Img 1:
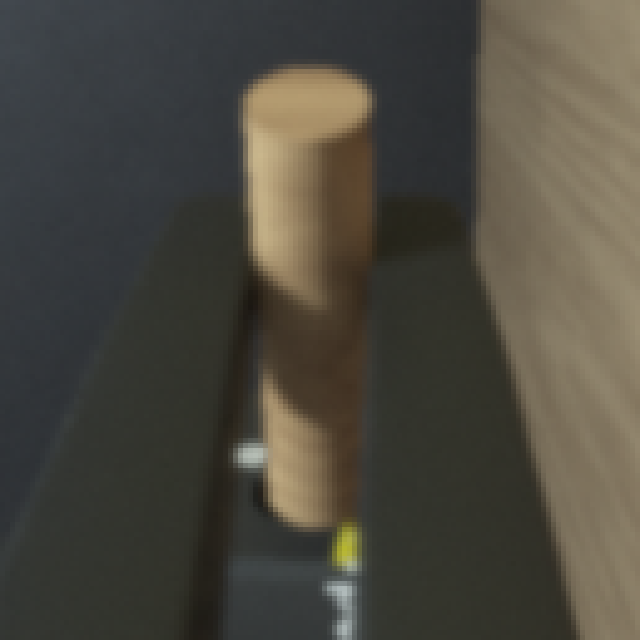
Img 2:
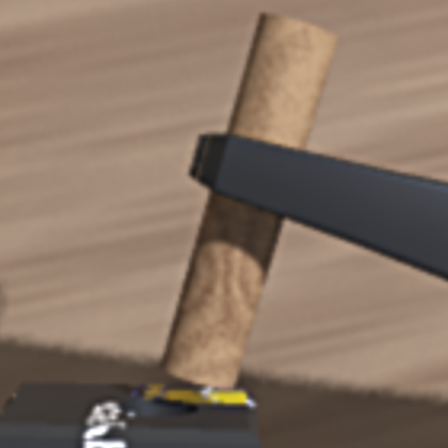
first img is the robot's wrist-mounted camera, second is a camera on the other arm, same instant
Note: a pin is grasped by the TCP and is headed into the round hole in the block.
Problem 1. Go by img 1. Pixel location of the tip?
[323, 487]
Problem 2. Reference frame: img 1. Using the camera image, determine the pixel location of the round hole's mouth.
[307, 492]
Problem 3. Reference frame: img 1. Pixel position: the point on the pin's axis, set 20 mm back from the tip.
[314, 280]
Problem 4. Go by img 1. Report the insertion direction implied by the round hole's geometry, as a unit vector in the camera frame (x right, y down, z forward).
[0.00, 0.93, 0.37]
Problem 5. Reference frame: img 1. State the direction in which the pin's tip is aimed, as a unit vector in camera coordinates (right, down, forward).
[-0.01, 0.81, 0.59]
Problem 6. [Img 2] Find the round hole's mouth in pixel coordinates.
[157, 407]
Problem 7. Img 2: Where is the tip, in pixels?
[196, 376]
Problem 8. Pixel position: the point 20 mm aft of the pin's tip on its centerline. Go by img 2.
[254, 180]
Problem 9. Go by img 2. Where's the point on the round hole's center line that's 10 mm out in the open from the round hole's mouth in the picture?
[159, 307]
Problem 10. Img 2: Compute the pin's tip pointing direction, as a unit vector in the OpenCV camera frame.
[-0.28, 0.93, 0.24]
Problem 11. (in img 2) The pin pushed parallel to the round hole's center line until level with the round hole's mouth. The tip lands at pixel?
[196, 404]
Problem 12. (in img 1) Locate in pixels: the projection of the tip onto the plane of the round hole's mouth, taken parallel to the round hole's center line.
[323, 521]
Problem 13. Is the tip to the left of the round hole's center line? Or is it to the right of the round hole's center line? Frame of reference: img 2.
Right
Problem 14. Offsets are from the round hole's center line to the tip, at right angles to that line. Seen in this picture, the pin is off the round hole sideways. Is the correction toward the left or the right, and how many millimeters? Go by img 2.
Toward the left, 3.9 mm
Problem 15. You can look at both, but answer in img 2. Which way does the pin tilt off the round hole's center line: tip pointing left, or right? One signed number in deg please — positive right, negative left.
-15
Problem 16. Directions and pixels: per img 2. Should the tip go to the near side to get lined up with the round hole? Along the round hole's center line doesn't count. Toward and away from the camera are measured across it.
Yes
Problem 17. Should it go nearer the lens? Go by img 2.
Yes
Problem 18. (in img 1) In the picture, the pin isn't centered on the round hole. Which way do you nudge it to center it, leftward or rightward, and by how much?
Leftward, 1.2 mm
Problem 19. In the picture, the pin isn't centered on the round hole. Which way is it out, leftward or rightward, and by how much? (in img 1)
Rightward, 1.2 mm
